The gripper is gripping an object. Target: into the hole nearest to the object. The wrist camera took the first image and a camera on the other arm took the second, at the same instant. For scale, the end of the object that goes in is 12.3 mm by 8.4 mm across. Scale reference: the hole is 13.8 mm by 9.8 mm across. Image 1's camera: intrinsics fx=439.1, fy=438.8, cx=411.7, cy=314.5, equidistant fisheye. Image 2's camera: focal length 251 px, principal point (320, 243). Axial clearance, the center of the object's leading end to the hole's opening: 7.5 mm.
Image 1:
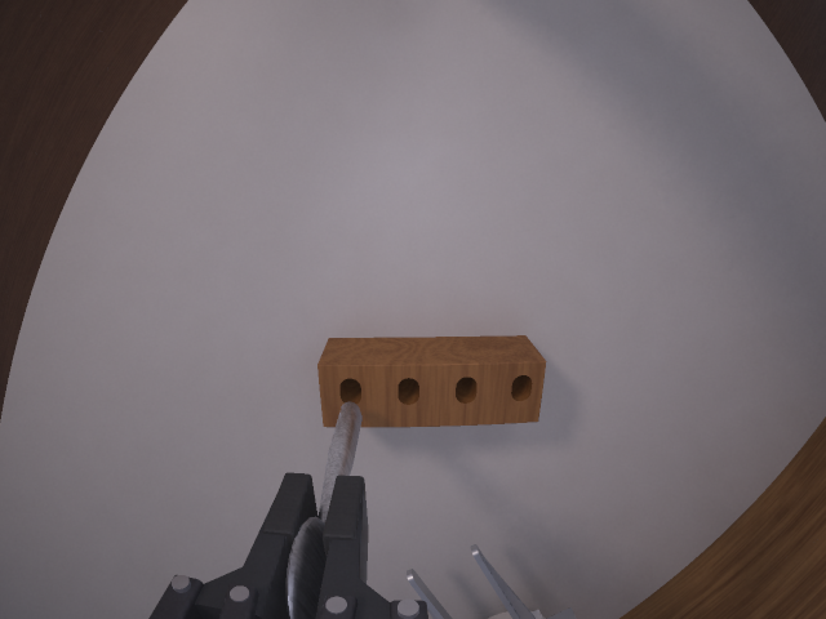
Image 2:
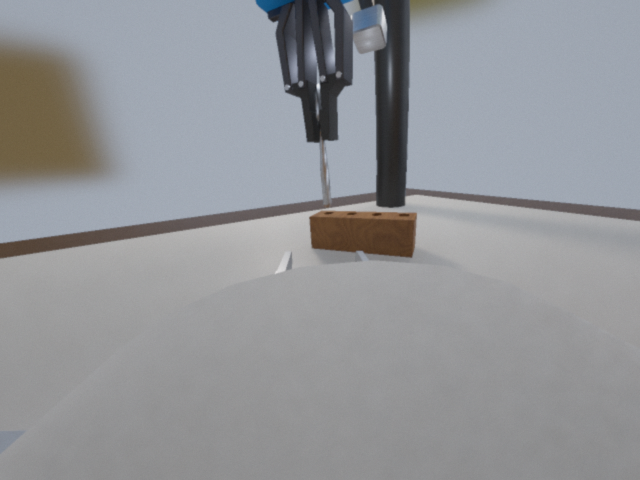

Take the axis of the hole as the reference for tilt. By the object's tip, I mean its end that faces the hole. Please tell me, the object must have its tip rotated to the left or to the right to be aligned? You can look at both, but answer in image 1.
To the left.
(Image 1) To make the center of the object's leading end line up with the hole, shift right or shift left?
left
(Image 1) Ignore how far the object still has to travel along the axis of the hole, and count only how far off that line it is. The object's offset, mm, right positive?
2 mm
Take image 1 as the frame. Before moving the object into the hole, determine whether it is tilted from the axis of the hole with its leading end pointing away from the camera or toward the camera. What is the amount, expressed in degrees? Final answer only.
0°
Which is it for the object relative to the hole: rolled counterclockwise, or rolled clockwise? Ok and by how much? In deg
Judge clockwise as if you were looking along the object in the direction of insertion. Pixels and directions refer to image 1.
counterclockwise, 12°
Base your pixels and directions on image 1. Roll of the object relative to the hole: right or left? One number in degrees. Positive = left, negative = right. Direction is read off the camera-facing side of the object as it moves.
12
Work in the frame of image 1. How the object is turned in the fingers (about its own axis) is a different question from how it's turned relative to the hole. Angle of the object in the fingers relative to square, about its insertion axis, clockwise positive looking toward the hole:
-12°
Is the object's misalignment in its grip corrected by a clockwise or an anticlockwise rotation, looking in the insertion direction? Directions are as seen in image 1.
Clockwise
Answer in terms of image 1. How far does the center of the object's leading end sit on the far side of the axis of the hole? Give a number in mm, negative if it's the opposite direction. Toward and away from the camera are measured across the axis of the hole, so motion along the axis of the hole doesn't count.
5
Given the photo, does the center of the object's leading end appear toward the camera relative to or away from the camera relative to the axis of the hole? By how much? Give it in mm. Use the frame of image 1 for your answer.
away, 5 mm
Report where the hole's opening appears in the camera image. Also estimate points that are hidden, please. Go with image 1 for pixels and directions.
(350, 392)
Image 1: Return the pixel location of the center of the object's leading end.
(352, 409)
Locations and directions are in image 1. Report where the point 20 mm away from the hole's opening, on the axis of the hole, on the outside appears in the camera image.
(346, 413)
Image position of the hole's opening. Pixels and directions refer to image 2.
(328, 213)
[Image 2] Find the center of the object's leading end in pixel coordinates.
(327, 207)
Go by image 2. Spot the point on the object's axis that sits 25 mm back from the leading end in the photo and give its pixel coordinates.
(325, 183)
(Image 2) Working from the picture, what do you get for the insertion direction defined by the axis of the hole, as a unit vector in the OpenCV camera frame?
[0.06, 0.95, 0.32]
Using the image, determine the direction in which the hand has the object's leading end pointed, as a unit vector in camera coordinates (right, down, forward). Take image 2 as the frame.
[0.09, 0.95, 0.30]
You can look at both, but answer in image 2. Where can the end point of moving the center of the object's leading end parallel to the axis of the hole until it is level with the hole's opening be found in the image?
(328, 214)
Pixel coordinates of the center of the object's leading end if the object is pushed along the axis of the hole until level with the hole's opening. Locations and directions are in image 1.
(354, 401)
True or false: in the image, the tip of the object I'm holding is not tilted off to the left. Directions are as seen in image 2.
True
